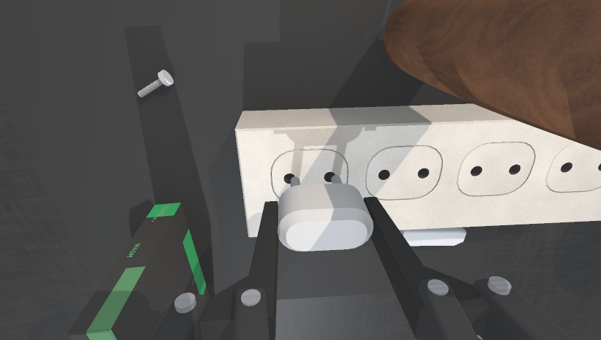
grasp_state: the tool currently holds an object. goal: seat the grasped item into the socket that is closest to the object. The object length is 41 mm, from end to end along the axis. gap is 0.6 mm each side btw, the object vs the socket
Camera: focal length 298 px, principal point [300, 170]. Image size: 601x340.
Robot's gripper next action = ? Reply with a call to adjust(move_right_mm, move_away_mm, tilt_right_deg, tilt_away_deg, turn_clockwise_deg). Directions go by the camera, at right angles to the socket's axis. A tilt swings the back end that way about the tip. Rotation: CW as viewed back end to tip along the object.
adjust(-2.5, -0.7, 0, 1, 0)
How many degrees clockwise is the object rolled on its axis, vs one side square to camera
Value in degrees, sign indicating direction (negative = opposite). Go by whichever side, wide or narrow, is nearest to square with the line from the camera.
10
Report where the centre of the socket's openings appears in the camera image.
[309, 177]
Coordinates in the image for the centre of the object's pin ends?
[315, 179]
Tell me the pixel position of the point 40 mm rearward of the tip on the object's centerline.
[326, 233]
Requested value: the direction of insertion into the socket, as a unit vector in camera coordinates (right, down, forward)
[-0.05, -0.46, 0.89]
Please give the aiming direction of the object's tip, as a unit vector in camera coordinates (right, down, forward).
[-0.05, -0.44, 0.90]
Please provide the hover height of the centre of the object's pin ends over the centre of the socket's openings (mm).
1.2 mm
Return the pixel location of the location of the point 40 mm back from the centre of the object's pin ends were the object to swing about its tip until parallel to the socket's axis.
[326, 234]
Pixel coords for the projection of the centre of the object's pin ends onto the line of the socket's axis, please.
[310, 179]
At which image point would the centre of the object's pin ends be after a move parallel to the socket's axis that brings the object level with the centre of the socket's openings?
[315, 178]
